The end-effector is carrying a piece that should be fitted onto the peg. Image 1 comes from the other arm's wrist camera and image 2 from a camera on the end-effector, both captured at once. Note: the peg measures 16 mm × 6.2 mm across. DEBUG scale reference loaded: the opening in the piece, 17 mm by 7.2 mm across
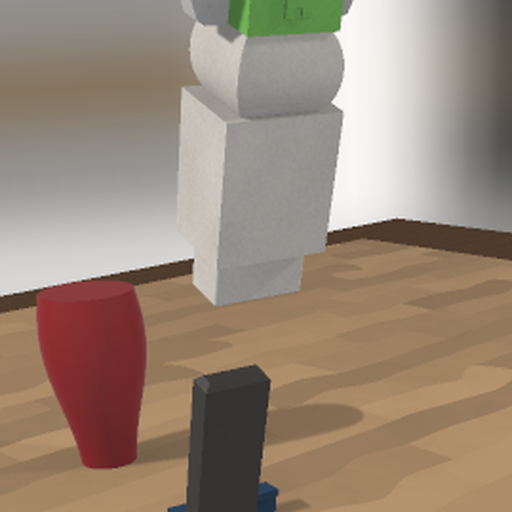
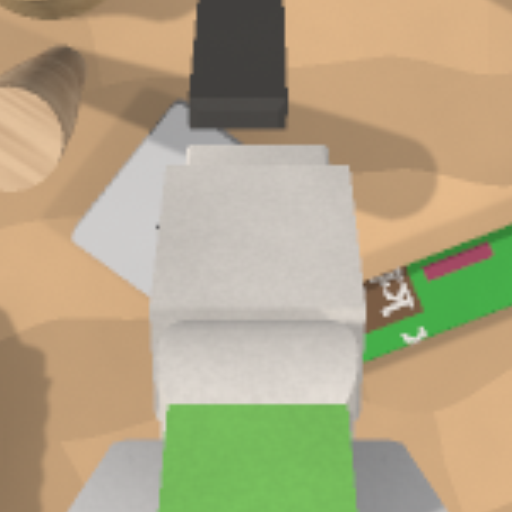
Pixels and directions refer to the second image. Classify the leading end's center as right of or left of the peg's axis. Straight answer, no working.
right

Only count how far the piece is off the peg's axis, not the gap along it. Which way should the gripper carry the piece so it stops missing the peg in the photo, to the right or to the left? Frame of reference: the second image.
It should carry it to the left.

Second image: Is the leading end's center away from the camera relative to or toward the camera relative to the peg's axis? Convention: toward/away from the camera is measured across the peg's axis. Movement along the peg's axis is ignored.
toward
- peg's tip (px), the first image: (232, 373)
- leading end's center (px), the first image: (246, 287)
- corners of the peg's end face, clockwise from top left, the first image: (203, 375), (255, 364), (262, 371), (209, 382)
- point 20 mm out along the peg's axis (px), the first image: (239, 290)
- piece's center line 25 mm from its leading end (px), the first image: (256, 170)
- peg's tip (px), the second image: (237, 119)
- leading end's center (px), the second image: (257, 173)
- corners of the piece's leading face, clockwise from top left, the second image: (186, 143), (328, 143), (326, 202), (188, 202)
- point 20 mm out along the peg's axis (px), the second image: (235, 193)
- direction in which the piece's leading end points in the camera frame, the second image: [0.00, -0.47, 0.88]
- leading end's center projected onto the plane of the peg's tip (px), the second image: (257, 104)
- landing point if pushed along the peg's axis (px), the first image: (239, 364)

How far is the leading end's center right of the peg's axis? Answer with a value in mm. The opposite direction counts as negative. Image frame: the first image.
1.3

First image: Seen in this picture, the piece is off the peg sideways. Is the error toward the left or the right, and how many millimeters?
Toward the right, 1.3 mm
